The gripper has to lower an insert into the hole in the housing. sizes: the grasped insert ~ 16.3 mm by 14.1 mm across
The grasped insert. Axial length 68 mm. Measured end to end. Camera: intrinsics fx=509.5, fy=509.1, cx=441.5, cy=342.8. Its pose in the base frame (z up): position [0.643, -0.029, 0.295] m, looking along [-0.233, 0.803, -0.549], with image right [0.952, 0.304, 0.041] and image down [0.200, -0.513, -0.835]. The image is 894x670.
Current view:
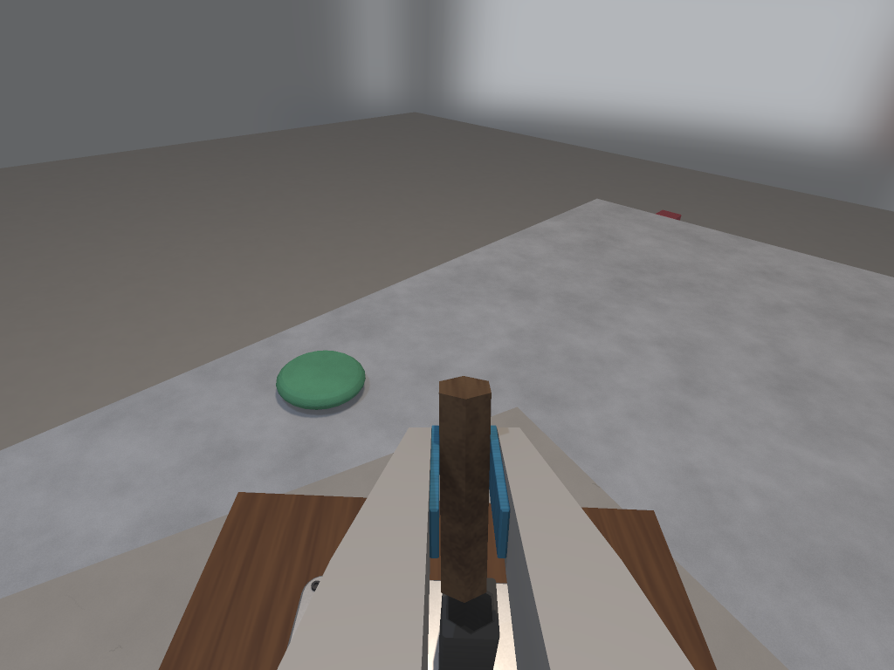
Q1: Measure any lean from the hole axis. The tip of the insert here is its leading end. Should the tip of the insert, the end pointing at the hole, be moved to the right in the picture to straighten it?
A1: No
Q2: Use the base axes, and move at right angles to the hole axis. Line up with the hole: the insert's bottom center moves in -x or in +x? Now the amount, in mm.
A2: +x, 3.2 mm
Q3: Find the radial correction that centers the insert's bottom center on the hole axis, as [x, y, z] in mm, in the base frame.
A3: [3.2, -0.4, 0.0]
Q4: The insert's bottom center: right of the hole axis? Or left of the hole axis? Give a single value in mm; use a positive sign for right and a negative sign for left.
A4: -3.1
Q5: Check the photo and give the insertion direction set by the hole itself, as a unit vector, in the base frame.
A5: [0.00, 0.00, -1.00]
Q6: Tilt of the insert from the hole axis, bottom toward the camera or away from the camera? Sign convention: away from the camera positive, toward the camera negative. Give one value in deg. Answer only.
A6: -15
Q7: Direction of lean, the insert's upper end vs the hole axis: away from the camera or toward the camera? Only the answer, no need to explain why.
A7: away
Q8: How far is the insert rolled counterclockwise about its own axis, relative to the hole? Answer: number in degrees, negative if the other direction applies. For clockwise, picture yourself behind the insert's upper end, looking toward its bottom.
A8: 1
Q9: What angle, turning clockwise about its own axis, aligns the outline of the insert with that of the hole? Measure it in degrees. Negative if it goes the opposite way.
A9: 1
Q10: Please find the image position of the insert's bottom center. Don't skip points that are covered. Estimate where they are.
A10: [463, 582]
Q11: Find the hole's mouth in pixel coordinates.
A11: [470, 606]
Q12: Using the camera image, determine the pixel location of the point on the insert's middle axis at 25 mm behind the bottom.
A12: [463, 516]
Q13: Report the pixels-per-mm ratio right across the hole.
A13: 3.1
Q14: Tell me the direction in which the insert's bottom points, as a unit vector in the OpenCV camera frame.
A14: [0.01, 0.95, 0.31]
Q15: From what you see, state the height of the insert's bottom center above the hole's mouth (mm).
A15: 11.2 mm
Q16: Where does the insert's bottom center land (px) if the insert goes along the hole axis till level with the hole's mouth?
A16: [461, 602]
